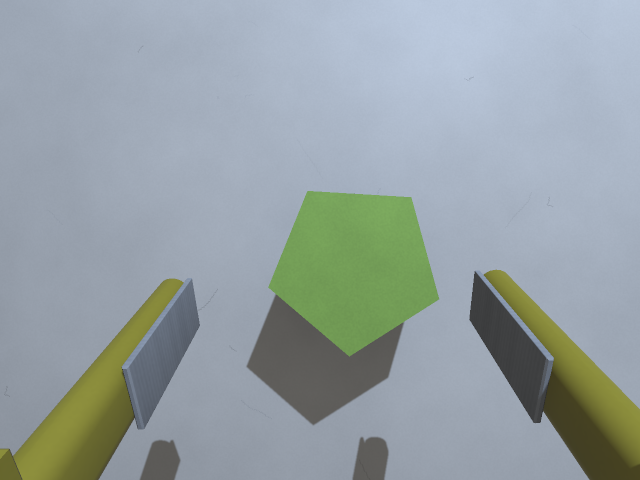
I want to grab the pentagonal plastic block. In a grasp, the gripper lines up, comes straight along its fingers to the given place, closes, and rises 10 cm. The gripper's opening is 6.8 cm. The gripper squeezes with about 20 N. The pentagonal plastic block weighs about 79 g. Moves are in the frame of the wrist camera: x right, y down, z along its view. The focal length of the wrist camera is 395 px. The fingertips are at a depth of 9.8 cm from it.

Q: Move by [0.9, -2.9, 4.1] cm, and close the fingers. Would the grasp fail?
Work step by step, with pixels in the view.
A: Open fingertips: [258, 201] and [452, 195]
Their height above the table: 3.5 cm
Way in: clear.
The fingers overlap it by 1.1 cm from their tips.
Width at the pads: 4.1 cm
Once gripped, the pads press on it about 20° from head-on.
Weight: about 79 g
Center of mass: [351, 266]
The pads can hold that.
Answer: No
